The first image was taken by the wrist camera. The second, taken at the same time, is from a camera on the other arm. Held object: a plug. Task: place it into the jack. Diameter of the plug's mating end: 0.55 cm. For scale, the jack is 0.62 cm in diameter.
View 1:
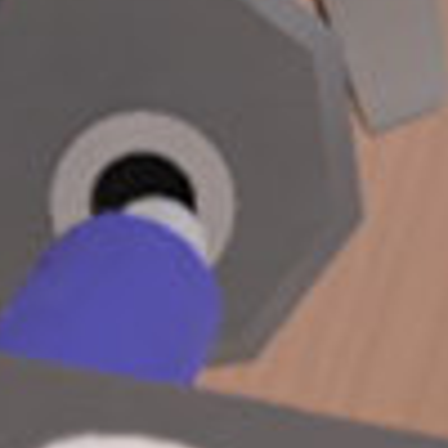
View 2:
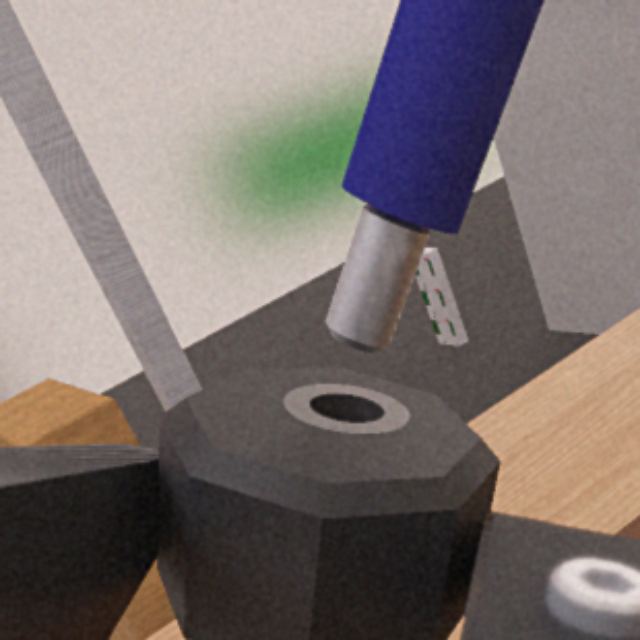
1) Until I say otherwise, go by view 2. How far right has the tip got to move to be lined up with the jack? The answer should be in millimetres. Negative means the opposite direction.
0.0
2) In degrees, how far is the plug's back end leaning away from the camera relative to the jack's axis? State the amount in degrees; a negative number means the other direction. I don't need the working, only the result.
4
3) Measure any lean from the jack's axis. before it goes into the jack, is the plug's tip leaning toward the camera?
yes
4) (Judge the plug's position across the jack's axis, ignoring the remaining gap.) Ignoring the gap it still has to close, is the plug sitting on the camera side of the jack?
No
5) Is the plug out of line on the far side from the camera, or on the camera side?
On the far side from the camera, 1.9 mm.
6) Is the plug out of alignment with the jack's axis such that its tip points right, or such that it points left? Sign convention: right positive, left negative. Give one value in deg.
-12
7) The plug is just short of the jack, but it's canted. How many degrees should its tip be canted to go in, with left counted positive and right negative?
-12°
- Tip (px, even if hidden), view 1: (159, 244)
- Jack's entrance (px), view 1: (143, 205)
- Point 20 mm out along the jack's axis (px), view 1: (134, 249)
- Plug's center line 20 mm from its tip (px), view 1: (90, 365)
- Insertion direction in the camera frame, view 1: [-0.07, -0.24, 0.97]
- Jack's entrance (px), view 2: (347, 408)
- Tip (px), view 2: (354, 342)
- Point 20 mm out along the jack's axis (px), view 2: (376, 150)
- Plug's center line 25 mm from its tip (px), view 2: (466, 16)
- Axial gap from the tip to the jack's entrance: 5.0 mm
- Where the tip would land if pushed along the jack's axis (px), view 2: (348, 399)
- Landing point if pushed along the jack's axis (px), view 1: (160, 234)
